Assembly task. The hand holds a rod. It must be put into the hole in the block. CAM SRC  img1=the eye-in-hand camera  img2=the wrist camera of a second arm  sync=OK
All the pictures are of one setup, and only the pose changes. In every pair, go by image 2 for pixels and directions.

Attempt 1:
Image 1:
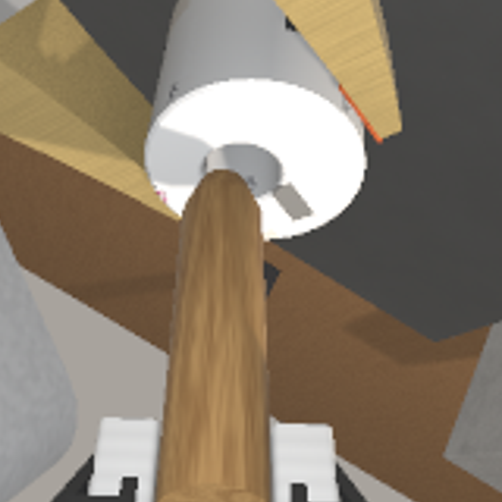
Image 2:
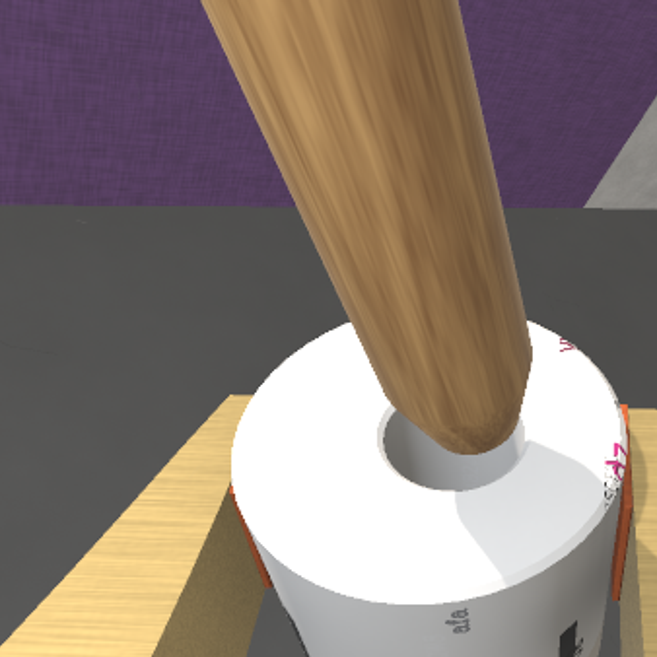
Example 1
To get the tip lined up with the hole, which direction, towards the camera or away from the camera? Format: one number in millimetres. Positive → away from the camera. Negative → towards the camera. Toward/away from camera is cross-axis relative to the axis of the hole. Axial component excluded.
+2

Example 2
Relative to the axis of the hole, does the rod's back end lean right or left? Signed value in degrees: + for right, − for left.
-9
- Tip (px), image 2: (474, 417)
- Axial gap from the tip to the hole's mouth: 4 mm

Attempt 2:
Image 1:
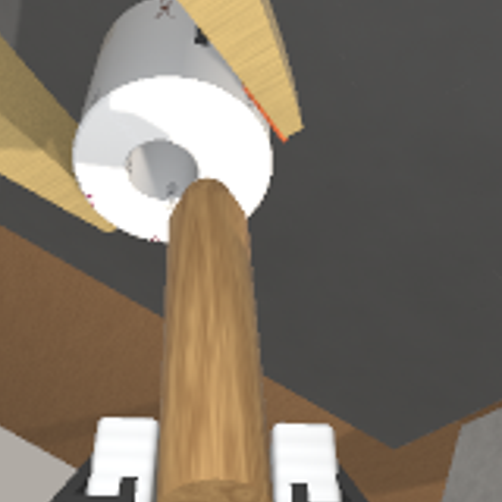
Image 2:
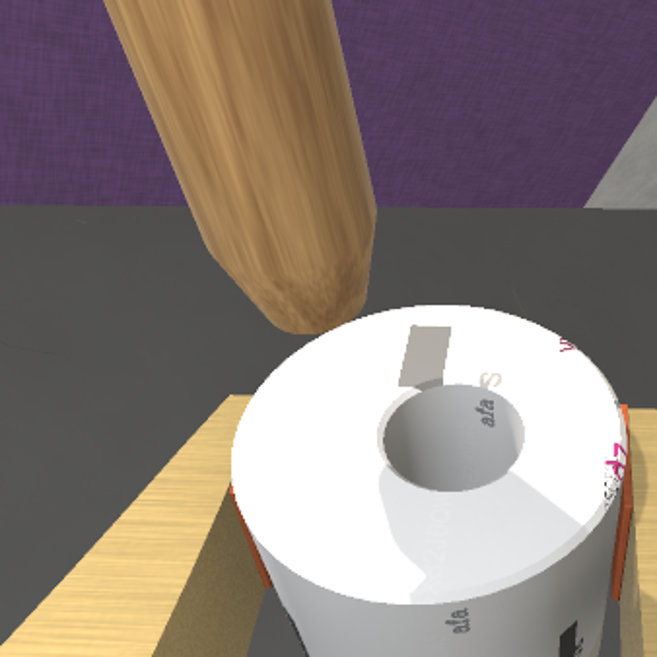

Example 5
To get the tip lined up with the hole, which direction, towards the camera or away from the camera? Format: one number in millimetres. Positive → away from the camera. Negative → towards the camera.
-3

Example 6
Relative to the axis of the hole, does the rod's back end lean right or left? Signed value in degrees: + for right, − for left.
-3
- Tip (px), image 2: (316, 300)
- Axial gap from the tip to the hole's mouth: 16 mm

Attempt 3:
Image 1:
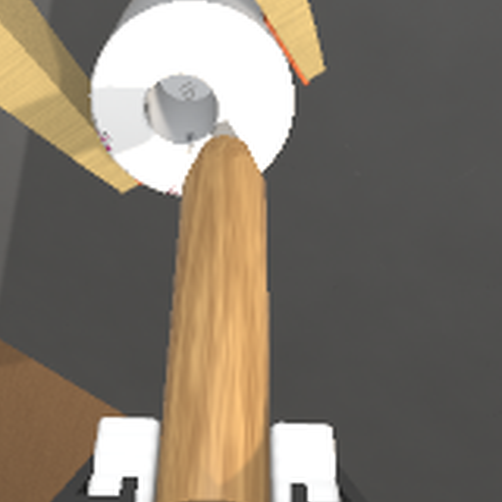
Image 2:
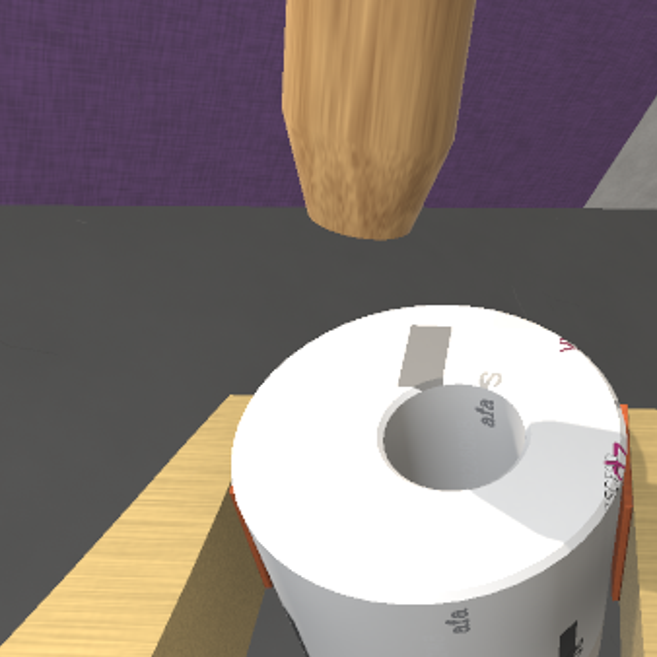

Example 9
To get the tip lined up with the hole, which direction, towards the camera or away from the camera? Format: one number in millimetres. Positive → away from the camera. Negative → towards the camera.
-7

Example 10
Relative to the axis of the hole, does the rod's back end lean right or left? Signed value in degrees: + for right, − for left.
+15
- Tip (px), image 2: (360, 218)
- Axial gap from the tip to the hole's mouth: 21 mm

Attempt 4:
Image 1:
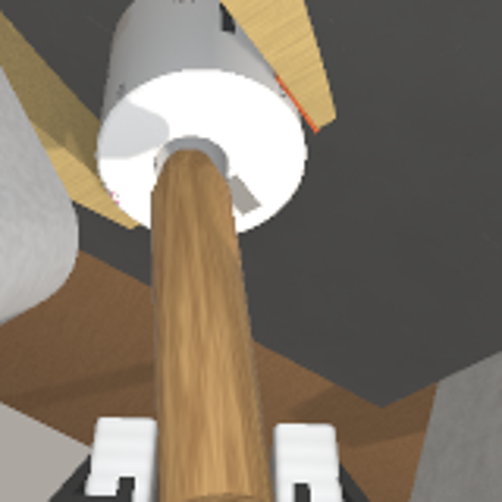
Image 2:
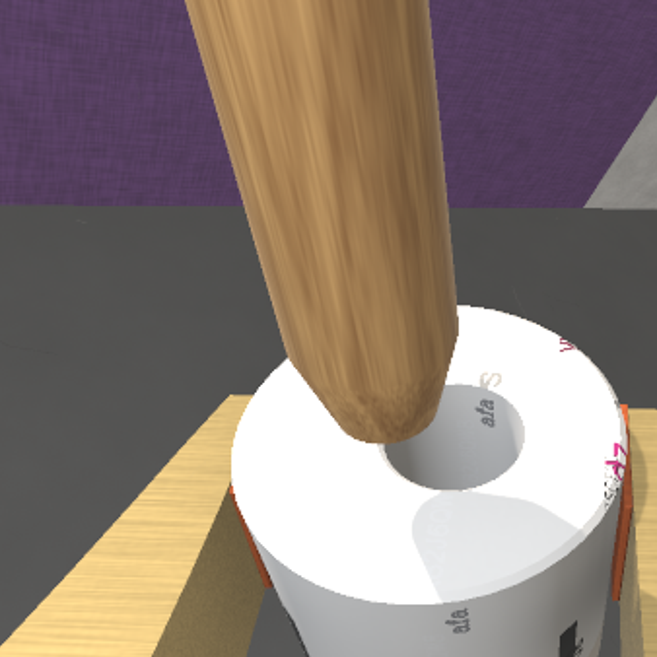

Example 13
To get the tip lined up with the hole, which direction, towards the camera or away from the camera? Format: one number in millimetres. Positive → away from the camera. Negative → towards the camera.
+6

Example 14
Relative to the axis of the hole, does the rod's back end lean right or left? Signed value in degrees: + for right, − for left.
0
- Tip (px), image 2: (387, 408)
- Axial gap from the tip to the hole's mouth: 10 mm
